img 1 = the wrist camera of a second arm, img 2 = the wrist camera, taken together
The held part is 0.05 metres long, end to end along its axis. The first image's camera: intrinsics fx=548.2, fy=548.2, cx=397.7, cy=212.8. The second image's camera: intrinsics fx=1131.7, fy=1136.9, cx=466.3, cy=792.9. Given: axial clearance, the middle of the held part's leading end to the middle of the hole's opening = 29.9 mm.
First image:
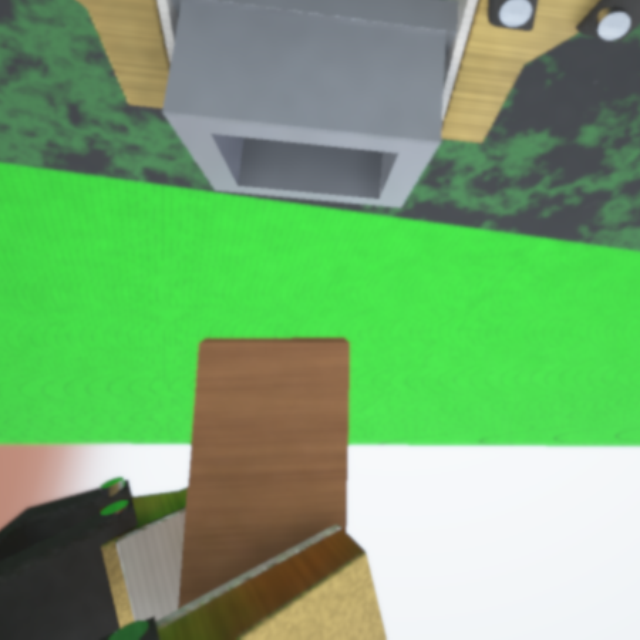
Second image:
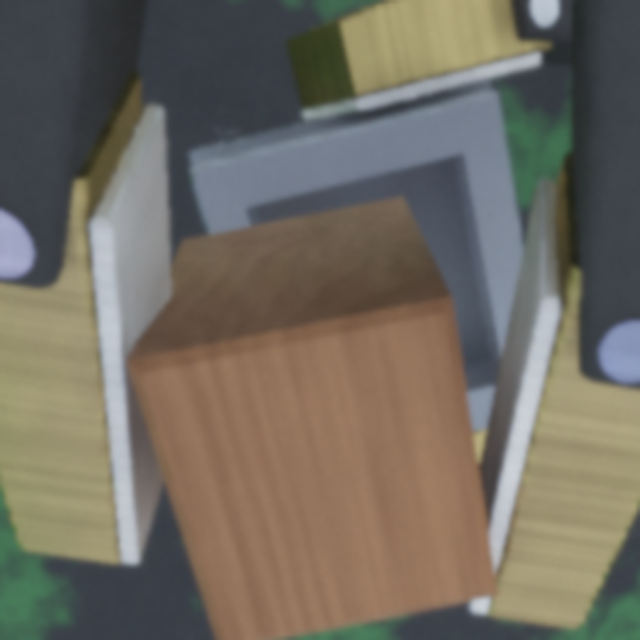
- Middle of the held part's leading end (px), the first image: (278, 338)
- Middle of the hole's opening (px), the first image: (308, 171)
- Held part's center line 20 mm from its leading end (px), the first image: (273, 455)
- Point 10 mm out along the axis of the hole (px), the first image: (302, 224)
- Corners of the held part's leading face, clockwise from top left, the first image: (205, 337), (344, 337), (335, 338), (222, 339)
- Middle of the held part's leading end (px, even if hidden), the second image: (319, 332)
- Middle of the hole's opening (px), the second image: (381, 299)
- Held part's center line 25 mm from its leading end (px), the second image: (322, 396)
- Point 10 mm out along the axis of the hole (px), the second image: (384, 311)
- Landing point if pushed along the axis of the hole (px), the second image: (321, 292)
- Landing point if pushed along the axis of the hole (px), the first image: (295, 182)

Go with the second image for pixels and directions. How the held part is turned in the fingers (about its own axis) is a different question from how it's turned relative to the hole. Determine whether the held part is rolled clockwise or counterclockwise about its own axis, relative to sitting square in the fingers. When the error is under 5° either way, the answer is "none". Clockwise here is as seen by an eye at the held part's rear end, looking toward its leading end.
Counterclockwise

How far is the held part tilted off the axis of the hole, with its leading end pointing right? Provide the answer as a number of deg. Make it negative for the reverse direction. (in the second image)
-1

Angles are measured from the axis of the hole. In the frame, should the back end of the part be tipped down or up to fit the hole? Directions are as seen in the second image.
up

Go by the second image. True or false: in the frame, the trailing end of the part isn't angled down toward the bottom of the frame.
False

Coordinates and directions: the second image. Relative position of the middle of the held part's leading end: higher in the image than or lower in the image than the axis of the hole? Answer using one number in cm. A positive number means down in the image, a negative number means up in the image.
-0.10

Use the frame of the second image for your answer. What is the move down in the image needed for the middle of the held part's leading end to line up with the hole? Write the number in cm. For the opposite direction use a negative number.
0.10

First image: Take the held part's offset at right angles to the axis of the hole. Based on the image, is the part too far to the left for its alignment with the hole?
Yes

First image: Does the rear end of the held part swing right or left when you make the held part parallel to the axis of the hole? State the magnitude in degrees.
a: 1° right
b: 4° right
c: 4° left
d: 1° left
c

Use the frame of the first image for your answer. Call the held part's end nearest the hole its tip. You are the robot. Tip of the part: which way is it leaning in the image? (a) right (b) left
b
